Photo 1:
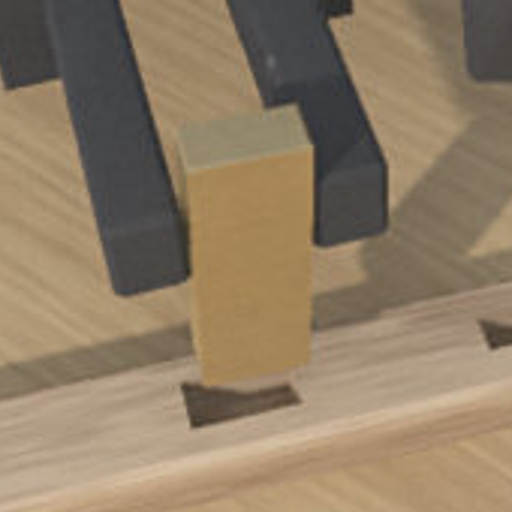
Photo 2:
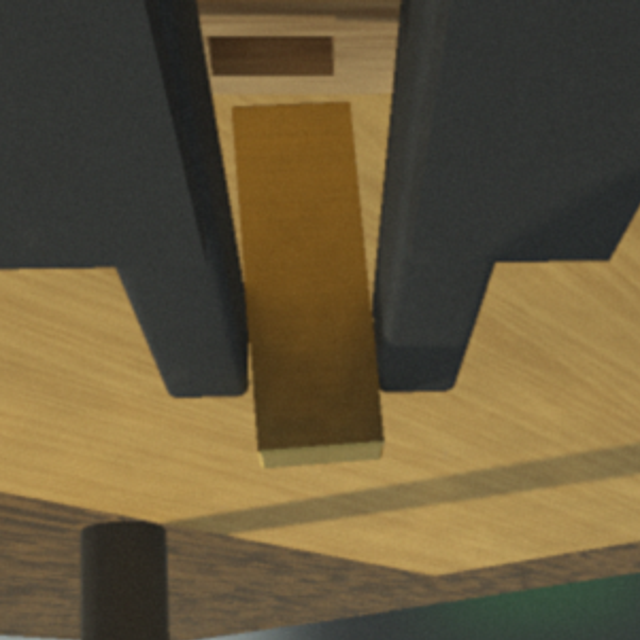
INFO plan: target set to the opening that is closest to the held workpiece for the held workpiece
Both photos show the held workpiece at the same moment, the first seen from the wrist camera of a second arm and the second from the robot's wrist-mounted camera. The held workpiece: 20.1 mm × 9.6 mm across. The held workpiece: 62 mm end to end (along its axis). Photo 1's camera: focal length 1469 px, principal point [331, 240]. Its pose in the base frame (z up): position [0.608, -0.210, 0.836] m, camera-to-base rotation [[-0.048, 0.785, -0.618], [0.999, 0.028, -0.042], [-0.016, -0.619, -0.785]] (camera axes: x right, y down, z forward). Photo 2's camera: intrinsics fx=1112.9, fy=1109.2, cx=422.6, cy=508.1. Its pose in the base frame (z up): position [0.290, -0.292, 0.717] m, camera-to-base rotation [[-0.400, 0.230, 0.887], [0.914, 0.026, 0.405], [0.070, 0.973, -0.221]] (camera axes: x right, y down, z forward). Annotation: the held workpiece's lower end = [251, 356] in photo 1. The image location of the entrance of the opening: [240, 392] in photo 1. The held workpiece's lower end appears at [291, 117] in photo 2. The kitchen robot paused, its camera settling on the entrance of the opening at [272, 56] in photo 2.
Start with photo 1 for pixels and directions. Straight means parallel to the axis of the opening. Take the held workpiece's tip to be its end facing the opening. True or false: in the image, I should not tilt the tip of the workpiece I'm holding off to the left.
True

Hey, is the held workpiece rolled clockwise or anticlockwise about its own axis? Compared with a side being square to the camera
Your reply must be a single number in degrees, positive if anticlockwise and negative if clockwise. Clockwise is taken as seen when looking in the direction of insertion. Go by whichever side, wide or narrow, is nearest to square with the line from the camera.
12

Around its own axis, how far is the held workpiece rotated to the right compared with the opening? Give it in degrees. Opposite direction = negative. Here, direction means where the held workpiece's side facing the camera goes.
1

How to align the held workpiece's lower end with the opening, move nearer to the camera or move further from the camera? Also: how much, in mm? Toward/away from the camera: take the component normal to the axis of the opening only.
Nearer, 0.1 mm

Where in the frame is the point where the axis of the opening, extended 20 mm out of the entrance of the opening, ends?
[233, 334]

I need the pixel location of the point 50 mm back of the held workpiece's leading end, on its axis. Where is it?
[244, 183]

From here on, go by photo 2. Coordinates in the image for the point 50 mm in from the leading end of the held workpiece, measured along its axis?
[315, 389]

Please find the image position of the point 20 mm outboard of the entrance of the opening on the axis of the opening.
[277, 159]

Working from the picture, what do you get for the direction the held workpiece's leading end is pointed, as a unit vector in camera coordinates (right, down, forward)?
[-0.10, -0.97, 0.21]

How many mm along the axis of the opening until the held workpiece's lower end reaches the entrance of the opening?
11.8 mm

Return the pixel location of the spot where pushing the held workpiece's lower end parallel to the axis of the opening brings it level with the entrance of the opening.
[288, 58]

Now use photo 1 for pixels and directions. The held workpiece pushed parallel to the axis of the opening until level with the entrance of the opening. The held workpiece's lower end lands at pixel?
[255, 390]
